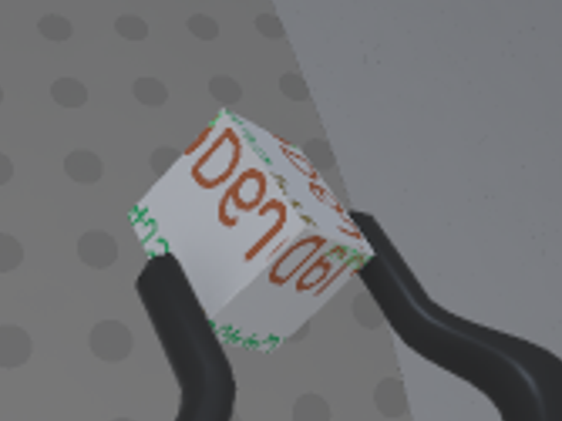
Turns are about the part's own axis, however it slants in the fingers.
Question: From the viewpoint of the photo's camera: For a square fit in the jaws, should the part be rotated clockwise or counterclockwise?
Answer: Counterclockwise

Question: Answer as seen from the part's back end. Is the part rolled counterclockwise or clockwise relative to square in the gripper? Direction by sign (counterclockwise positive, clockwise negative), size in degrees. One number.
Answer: -31

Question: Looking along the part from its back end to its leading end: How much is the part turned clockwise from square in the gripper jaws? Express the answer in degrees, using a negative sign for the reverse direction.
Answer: +31

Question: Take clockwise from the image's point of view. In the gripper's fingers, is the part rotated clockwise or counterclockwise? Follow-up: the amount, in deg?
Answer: Clockwise, 31°
